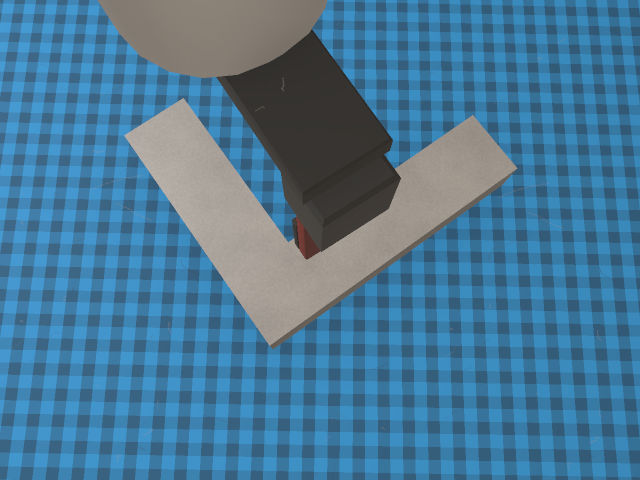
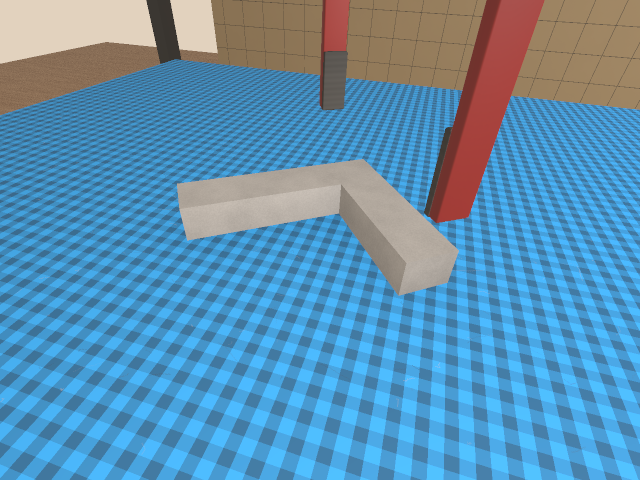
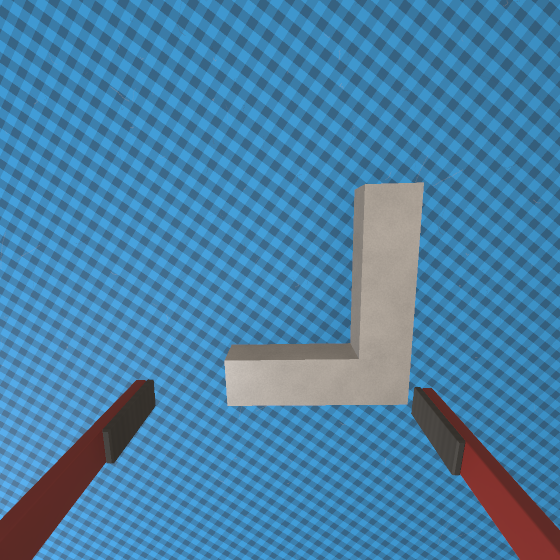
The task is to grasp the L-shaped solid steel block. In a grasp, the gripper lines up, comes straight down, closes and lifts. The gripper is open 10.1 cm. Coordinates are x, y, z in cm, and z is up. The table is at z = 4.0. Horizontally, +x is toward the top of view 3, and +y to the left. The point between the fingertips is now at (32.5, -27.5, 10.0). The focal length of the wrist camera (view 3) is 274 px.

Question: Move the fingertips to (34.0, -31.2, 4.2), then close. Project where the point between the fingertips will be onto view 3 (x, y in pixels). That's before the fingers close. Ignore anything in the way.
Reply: (347, 314)

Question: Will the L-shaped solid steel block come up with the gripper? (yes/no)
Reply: yes

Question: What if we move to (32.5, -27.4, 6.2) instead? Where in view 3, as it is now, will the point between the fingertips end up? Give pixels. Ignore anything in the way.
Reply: (282, 352)

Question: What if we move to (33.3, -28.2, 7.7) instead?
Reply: (299, 352)

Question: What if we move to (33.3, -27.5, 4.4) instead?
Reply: (283, 325)

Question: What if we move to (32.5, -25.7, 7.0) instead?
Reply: (247, 359)
